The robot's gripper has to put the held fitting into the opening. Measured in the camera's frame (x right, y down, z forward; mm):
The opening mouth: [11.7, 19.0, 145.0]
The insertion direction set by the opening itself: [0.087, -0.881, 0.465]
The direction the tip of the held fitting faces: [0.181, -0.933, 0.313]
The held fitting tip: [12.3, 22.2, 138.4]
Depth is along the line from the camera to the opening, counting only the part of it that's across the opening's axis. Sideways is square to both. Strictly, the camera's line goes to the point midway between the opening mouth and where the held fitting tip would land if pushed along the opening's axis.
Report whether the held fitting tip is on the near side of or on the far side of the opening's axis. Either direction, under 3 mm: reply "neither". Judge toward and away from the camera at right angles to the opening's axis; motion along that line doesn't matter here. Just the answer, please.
Near side
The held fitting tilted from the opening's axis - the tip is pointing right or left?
Right
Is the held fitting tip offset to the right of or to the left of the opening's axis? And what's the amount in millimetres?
1.4 mm right
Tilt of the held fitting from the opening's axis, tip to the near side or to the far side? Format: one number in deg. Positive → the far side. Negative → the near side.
-9
